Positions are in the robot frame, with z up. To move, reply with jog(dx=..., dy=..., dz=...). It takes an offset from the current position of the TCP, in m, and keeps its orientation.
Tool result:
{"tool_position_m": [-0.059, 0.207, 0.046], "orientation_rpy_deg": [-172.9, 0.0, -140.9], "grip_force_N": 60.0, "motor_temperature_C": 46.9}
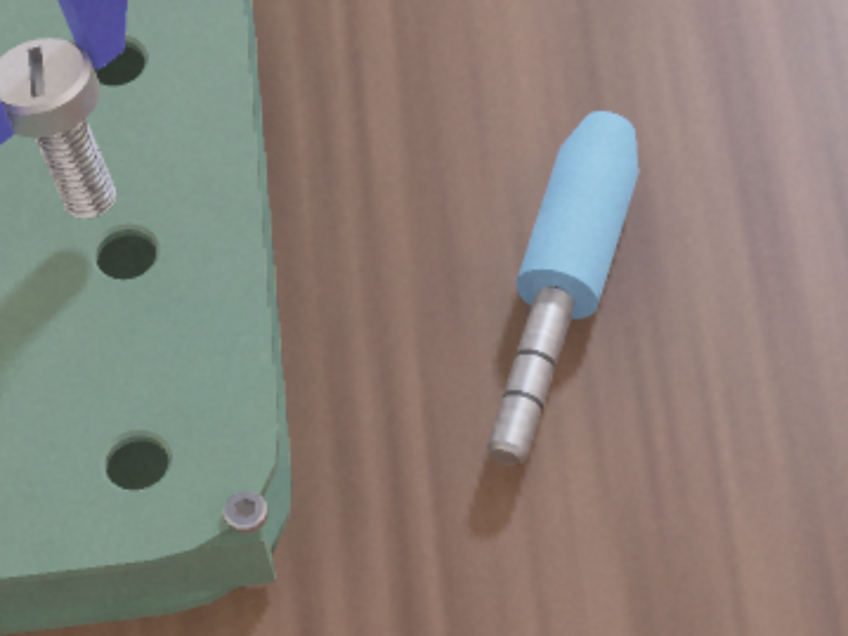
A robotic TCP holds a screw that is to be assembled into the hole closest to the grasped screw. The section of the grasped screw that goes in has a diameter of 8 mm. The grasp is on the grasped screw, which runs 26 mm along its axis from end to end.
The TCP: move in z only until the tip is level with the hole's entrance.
jog(dx=0.000, dy=0.000, dz=-0.007)
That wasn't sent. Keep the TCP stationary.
jog(dx=0.000, dy=0.000, dz=0.000)
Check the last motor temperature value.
46.9 C
